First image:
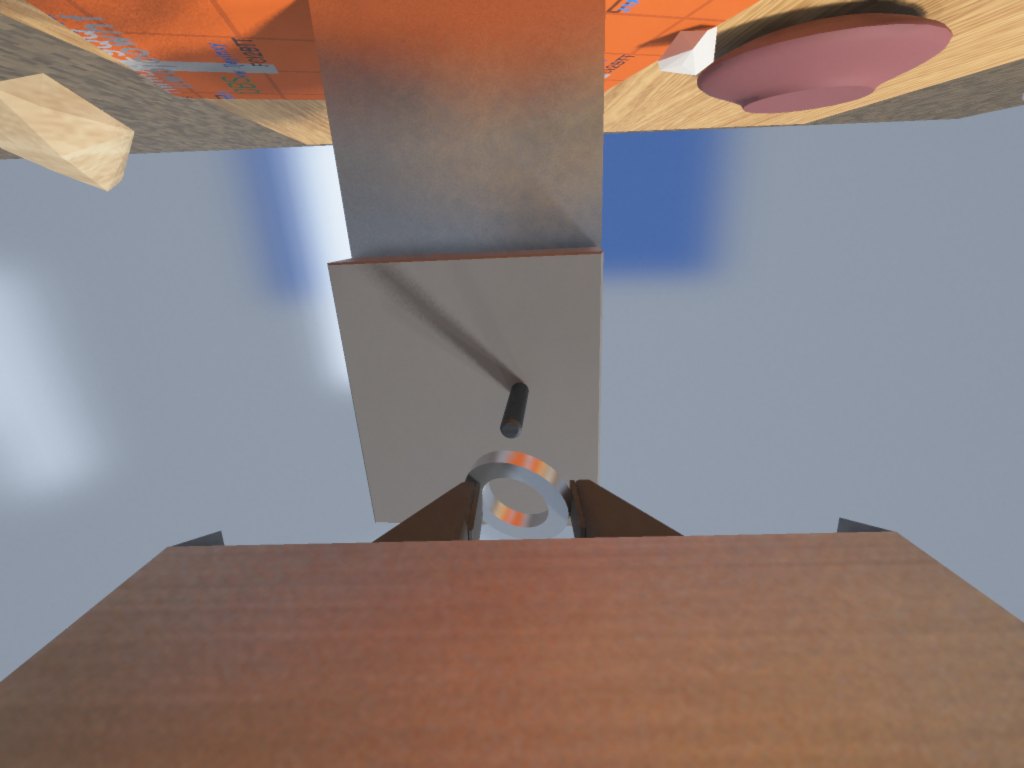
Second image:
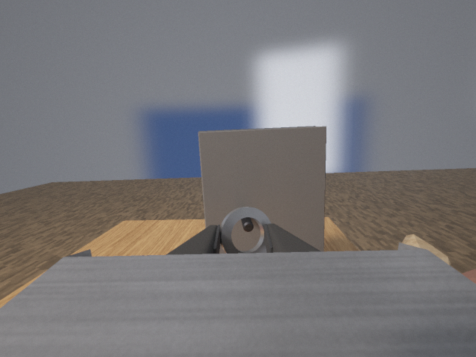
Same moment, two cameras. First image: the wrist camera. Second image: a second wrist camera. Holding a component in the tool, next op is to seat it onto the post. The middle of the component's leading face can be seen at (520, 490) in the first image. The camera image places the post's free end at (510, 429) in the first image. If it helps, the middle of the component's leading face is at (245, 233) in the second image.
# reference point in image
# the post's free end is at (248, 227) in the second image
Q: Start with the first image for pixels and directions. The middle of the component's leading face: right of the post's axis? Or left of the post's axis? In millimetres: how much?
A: right, 6 mm

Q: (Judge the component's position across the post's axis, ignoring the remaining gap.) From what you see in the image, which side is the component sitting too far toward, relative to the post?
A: The right

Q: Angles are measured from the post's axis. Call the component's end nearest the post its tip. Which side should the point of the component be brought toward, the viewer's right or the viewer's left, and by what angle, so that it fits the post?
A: The viewer's left, 11°

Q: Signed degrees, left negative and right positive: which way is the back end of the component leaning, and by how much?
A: -11°

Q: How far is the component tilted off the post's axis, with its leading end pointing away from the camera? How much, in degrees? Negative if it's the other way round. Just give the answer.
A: -17

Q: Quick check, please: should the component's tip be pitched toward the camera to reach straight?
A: No

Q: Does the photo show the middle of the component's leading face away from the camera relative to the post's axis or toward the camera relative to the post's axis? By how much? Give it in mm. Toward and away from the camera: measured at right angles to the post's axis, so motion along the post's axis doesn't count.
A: away, 5 mm

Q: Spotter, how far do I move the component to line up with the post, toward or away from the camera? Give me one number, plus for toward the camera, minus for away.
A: +5 mm
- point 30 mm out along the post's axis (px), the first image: (498, 482)
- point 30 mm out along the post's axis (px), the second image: (256, 250)
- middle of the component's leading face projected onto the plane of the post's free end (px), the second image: (240, 218)
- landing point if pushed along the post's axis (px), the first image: (526, 448)

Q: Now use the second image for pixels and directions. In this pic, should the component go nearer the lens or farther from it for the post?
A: Farther
